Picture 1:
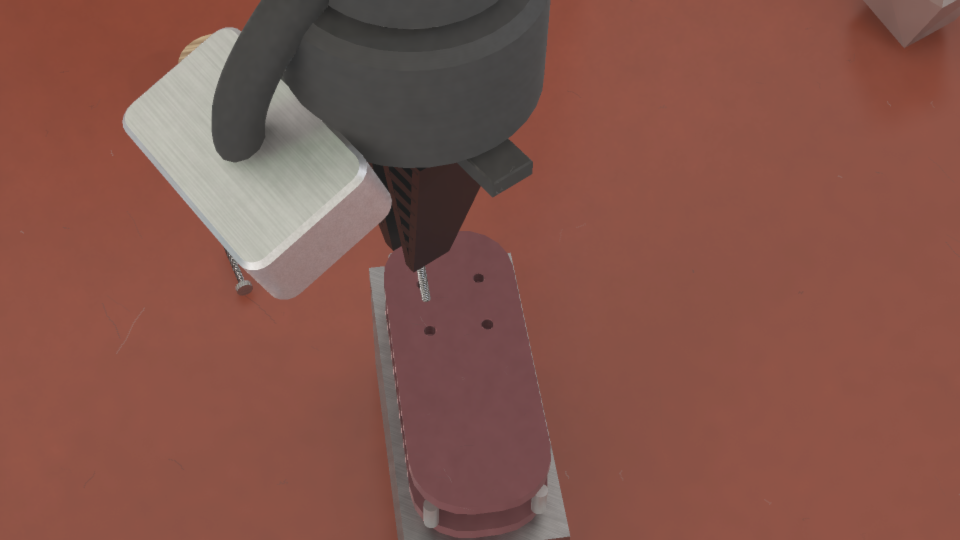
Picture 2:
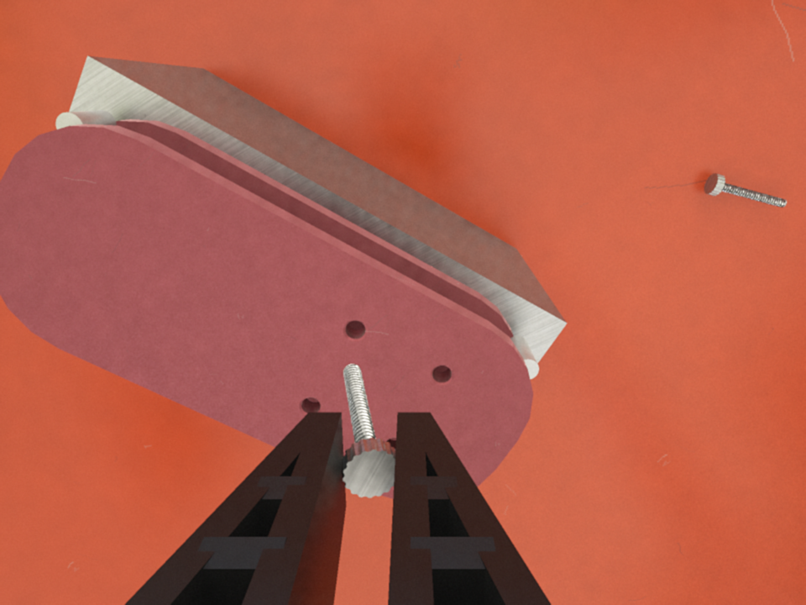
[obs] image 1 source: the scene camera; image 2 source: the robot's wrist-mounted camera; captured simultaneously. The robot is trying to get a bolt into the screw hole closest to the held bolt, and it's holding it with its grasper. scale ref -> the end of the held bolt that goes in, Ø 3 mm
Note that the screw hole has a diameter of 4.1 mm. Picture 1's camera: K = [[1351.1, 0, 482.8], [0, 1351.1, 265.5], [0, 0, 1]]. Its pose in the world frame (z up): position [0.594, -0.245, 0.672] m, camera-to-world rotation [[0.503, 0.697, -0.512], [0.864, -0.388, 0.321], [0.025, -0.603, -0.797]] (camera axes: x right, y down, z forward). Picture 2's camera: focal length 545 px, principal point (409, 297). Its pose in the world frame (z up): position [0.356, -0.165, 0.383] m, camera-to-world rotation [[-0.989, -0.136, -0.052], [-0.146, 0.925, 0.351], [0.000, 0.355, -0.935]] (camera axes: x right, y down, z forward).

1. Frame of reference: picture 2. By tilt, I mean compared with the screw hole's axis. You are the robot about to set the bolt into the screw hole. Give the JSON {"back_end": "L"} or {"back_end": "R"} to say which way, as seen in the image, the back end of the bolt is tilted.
{"back_end": "R"}
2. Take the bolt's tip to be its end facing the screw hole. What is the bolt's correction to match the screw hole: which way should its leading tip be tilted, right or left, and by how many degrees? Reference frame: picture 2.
Right, 11 degrees
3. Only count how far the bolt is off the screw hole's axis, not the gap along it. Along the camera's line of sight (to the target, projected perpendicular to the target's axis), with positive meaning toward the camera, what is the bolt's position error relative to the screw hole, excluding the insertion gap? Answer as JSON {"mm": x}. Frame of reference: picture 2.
{"mm": 0.7}
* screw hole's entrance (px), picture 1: (429, 330)
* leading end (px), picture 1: (426, 299)
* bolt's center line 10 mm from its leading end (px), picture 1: (422, 278)
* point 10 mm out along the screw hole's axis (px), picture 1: (429, 313)
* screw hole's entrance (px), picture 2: (355, 330)
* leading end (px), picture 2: (351, 371)
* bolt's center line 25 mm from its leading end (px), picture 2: (370, 464)
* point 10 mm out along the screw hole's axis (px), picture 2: (350, 353)
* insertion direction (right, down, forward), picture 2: [0.00, -0.35, 0.93]
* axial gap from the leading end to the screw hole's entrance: 17.7 mm
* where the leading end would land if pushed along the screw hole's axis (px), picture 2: (360, 328)
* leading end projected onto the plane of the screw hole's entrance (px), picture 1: (426, 328)
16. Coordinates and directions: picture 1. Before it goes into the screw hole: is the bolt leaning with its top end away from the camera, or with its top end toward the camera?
away
